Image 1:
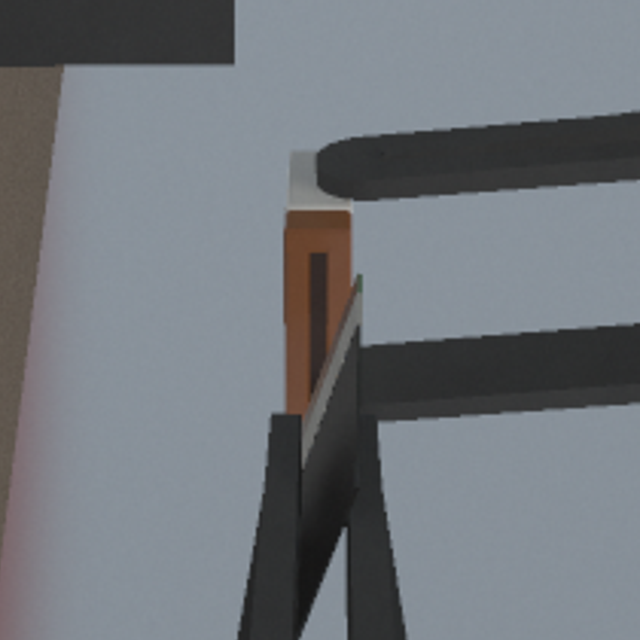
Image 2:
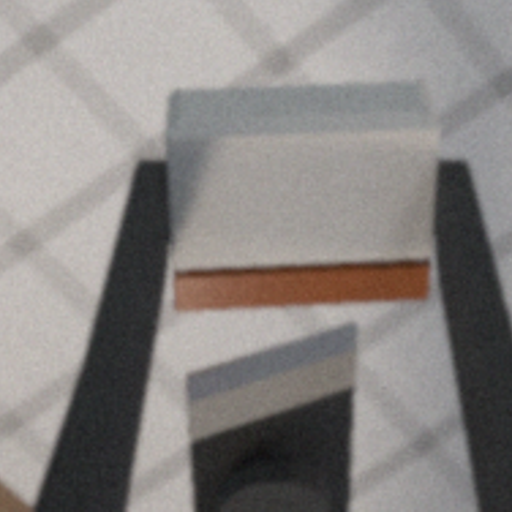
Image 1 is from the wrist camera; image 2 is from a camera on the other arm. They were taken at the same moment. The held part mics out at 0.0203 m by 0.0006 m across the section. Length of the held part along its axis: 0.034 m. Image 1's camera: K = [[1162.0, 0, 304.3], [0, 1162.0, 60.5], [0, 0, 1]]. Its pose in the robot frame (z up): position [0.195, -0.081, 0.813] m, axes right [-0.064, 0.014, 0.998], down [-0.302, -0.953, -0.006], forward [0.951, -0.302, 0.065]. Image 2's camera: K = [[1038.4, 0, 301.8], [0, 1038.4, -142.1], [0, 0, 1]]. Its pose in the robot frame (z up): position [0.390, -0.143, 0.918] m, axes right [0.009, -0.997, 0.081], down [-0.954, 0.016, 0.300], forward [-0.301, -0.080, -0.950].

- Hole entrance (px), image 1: x=317, y=338
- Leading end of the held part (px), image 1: x=330, y=354
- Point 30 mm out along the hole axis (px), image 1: x=314, y=519
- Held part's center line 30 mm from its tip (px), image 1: x=319, y=555
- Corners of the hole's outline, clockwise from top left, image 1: x=309, y=253, x=326, y=253, x=325, y=419, x=309, y=419
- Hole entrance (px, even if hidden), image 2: x=300, y=282
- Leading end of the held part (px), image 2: x=273, y=348
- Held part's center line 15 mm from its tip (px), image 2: x=274, y=440
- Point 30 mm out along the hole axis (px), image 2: x=300, y=472
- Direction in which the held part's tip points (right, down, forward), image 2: [0.01, -0.91, -0.41]
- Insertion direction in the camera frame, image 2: [0.00, -0.93, -0.38]
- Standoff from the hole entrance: 8 mm
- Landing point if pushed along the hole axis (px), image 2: x=273, y=293
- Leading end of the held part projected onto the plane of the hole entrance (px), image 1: x=330, y=314
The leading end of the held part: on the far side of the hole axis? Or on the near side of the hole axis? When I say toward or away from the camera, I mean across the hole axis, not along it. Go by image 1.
Near side
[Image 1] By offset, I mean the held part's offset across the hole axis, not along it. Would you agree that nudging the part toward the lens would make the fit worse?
Yes
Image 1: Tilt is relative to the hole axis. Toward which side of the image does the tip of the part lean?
Right
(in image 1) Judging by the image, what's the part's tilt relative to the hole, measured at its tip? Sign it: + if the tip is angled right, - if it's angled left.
2°
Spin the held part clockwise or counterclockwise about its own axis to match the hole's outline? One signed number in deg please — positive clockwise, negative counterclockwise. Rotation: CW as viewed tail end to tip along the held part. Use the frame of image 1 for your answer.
-17
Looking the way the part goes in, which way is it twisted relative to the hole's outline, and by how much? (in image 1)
Clockwise, 17°
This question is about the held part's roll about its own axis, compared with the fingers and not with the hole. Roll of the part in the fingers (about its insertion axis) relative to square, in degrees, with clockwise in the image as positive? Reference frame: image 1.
17°
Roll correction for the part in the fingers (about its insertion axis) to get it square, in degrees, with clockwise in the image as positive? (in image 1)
-17°
